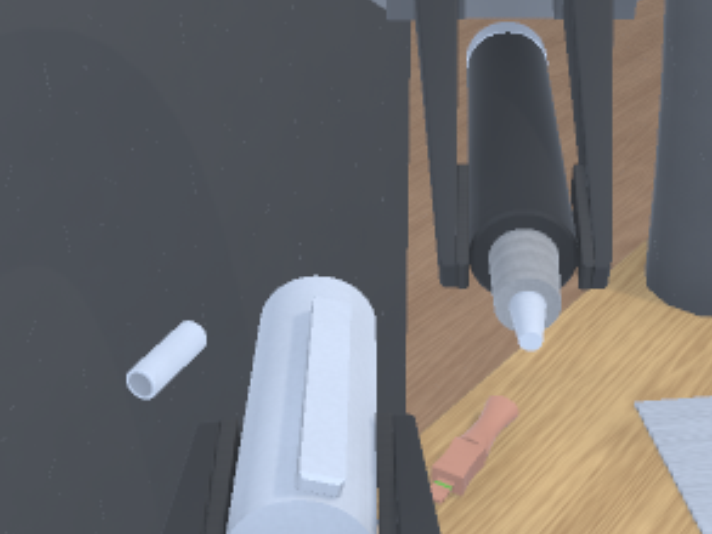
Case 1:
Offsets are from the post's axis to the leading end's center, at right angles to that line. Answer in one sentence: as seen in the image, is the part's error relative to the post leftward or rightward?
Its error is leftward.
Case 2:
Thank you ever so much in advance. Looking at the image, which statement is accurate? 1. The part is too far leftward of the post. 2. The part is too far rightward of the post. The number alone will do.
1
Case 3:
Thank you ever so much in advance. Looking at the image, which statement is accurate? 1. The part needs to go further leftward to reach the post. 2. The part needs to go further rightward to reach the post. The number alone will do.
2
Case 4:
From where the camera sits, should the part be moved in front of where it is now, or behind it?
behind
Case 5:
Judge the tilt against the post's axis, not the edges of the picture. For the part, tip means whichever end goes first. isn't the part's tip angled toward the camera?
no
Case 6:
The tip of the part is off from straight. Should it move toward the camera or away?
toward
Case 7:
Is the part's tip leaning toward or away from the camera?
It's leaning away from the camera.
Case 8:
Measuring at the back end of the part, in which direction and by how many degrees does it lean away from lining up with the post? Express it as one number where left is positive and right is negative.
-4°
